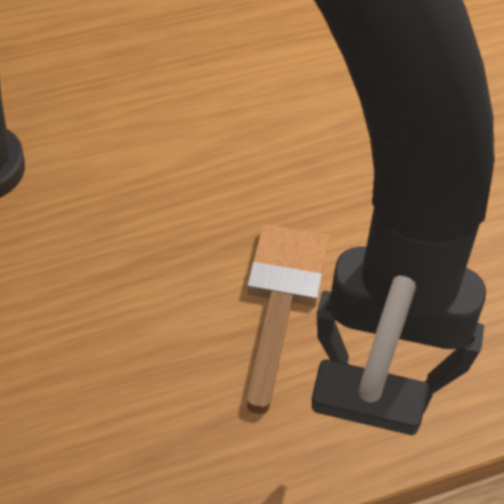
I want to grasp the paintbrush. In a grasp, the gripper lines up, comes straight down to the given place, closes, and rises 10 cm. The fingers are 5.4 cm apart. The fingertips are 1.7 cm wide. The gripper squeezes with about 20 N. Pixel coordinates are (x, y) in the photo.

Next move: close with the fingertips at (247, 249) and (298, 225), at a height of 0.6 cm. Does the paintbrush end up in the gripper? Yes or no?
No
